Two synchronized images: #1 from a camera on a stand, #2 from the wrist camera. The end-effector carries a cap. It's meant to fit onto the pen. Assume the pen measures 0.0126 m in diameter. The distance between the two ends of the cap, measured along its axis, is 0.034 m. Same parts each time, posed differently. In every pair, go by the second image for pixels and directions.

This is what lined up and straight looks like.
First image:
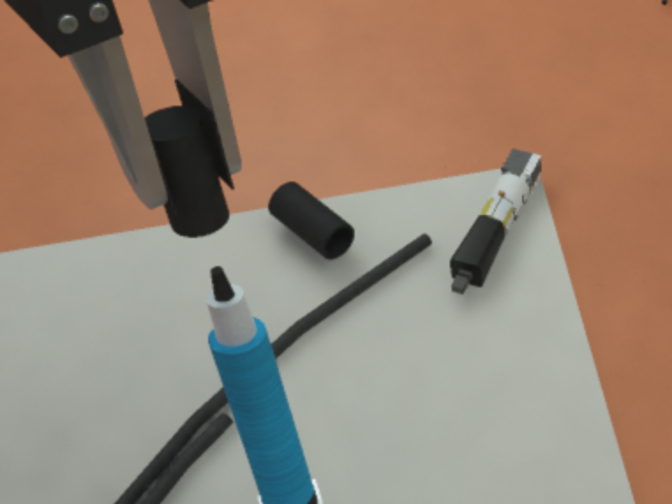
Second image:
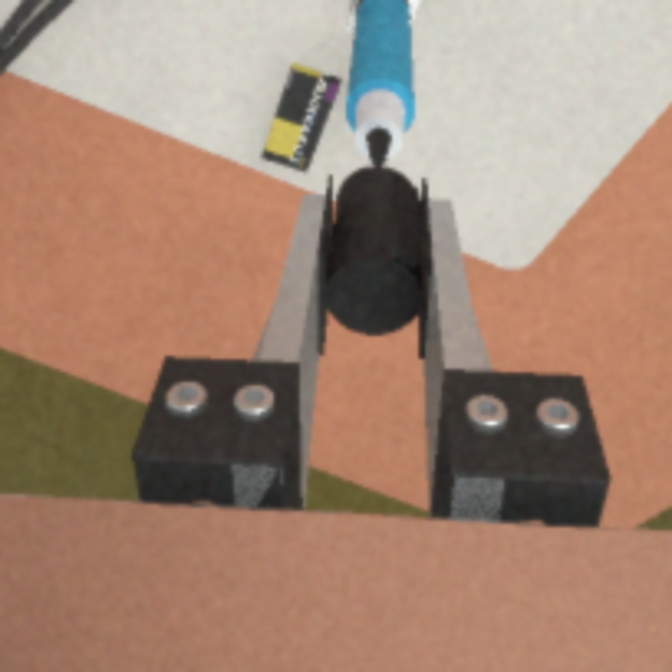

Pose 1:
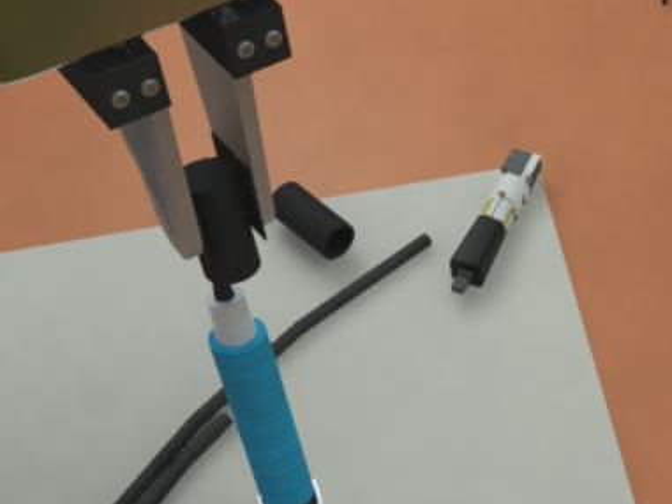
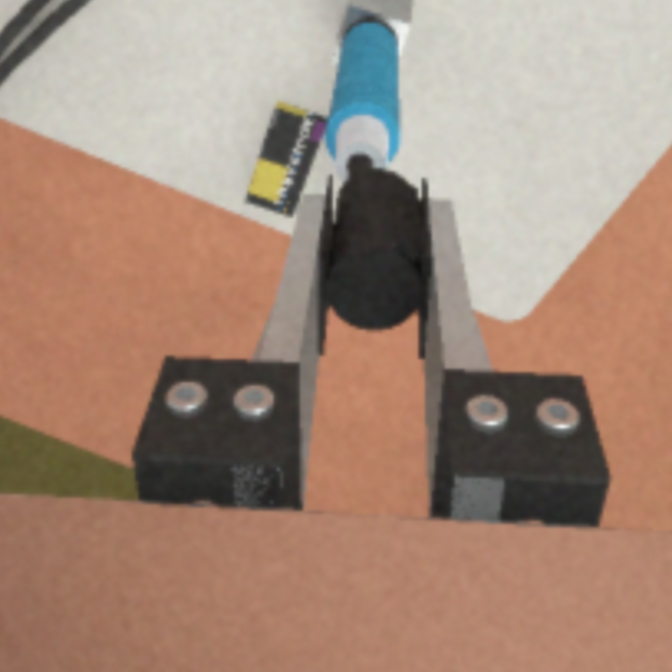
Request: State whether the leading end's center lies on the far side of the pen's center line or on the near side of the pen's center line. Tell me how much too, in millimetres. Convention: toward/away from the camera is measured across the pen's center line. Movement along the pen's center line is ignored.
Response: Far side, 4 mm

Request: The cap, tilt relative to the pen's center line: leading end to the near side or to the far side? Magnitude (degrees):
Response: 0°

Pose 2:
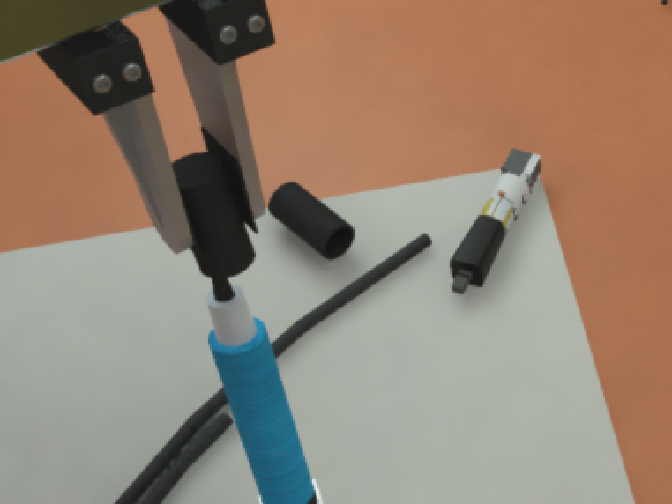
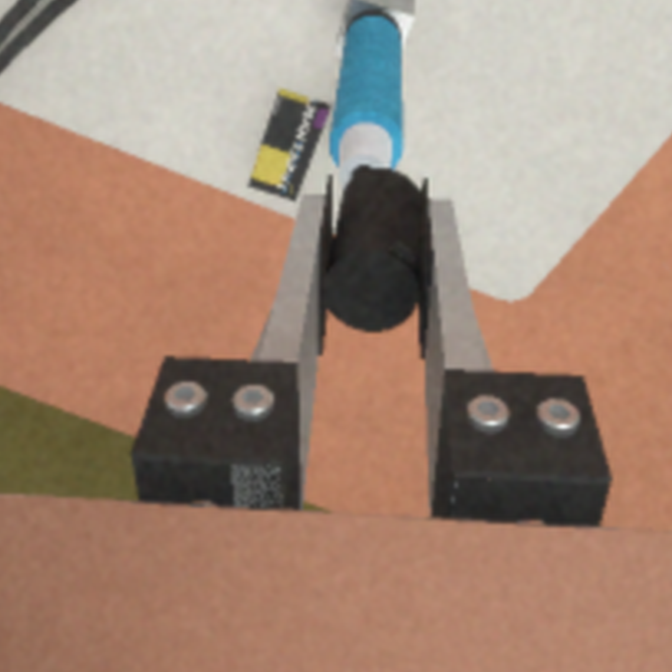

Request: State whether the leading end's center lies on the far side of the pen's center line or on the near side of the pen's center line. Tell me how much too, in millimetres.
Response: 0 mm

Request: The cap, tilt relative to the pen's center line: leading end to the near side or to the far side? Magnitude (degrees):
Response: Far side, 2°

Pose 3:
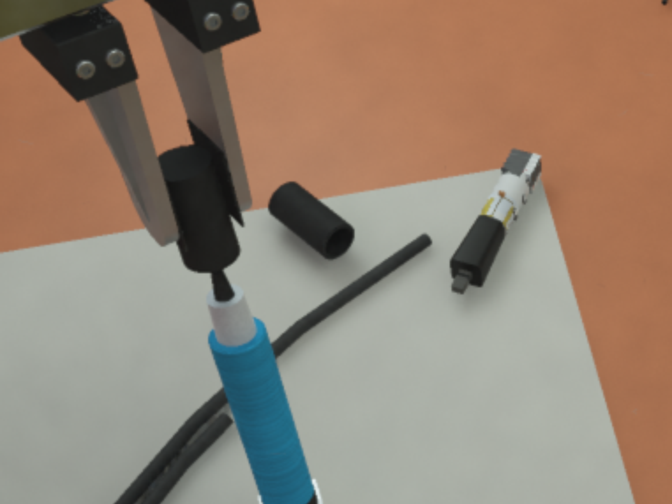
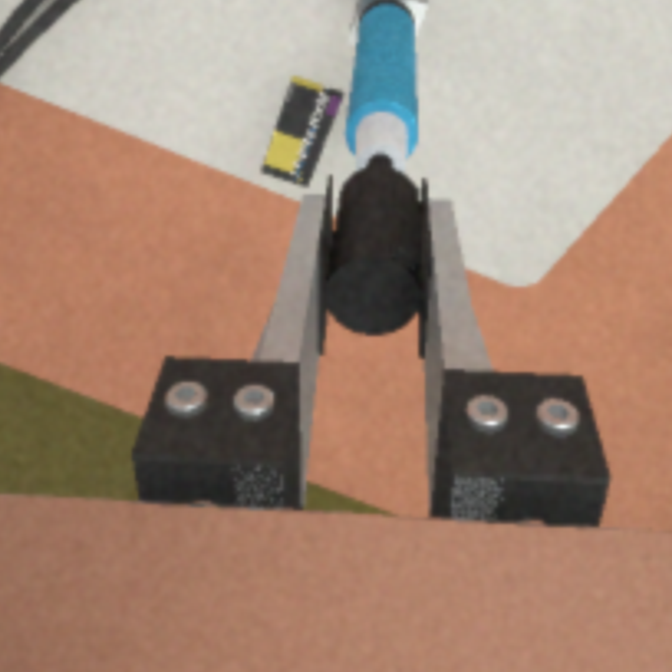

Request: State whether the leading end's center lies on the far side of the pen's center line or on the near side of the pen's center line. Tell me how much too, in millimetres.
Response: 0 mm

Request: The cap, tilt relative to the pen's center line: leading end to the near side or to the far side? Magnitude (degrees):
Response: 0°

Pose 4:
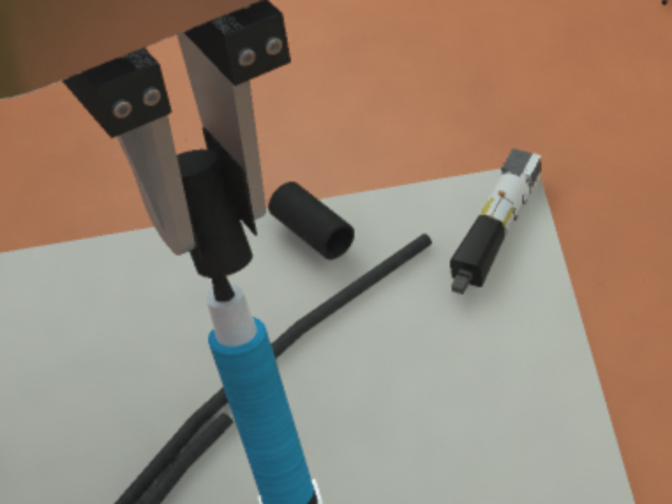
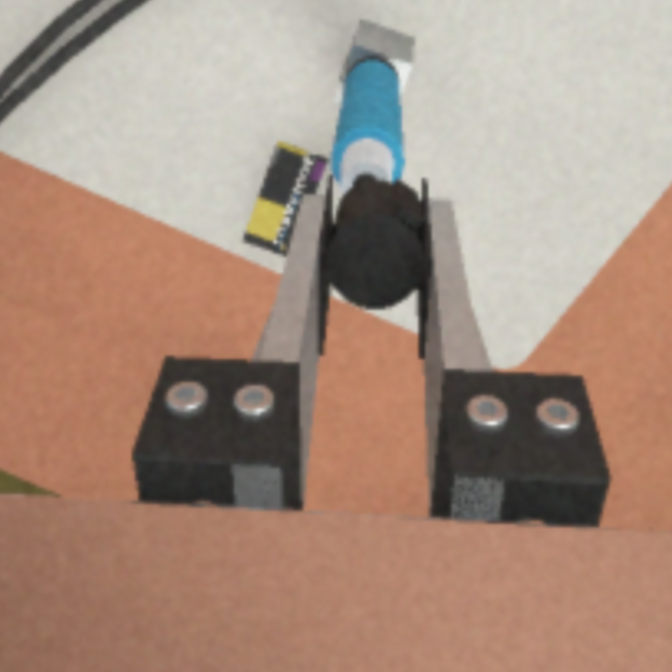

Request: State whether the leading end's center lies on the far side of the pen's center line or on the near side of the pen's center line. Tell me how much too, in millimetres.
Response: Far side, 2 mm

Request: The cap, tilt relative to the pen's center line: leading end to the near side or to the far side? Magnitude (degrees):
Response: Far side, 10°
